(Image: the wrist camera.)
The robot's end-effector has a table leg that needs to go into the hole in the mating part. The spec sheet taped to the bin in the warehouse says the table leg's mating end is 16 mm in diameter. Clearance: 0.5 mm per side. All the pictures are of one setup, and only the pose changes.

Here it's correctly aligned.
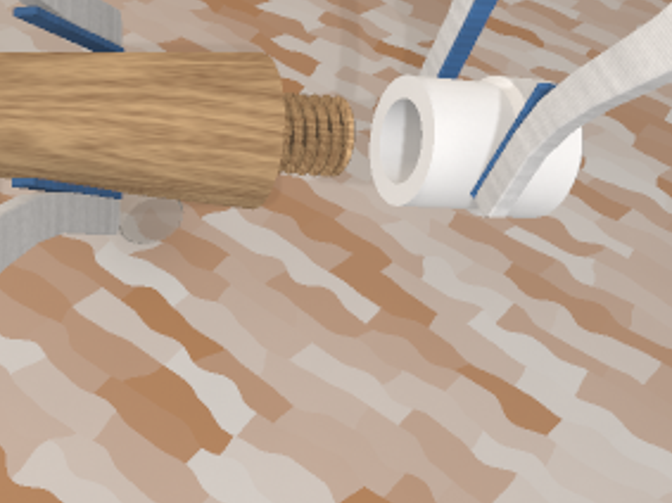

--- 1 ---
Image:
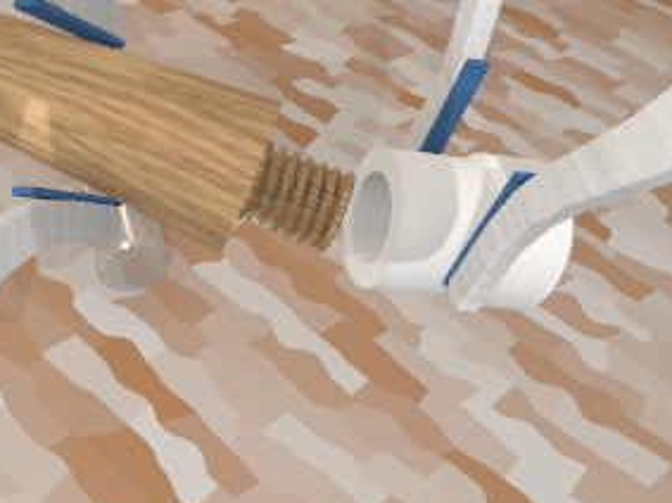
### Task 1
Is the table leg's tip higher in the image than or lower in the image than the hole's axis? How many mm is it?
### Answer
0 mm
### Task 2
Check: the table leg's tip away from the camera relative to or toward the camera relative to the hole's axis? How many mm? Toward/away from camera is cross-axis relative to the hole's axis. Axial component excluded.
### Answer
0 mm
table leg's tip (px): [338, 214]
